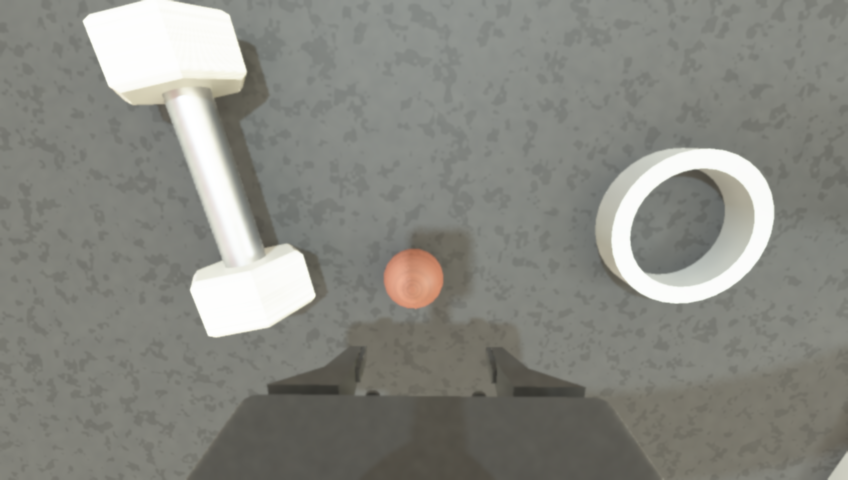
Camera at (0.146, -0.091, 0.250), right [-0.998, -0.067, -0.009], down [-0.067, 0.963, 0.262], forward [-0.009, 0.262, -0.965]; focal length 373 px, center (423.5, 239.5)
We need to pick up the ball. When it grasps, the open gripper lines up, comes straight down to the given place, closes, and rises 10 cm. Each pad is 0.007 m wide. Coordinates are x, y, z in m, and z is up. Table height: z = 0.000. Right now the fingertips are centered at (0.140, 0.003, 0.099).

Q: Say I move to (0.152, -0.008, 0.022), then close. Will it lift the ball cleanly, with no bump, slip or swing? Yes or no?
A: Yes

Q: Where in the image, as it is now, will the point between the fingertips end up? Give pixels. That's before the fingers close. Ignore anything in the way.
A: (409, 271)

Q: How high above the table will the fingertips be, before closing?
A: 0.022 m

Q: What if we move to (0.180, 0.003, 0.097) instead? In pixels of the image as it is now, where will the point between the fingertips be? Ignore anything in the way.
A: (339, 344)

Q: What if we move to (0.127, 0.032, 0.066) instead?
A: (446, 367)
